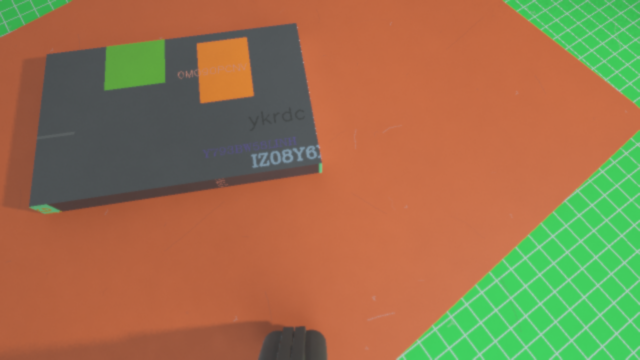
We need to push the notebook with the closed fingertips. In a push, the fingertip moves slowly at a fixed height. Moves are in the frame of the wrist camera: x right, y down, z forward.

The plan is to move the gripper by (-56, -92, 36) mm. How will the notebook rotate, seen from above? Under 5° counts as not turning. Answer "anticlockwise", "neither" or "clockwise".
neither

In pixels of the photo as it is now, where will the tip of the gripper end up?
(192, 138)

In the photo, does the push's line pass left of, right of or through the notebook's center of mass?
Through it
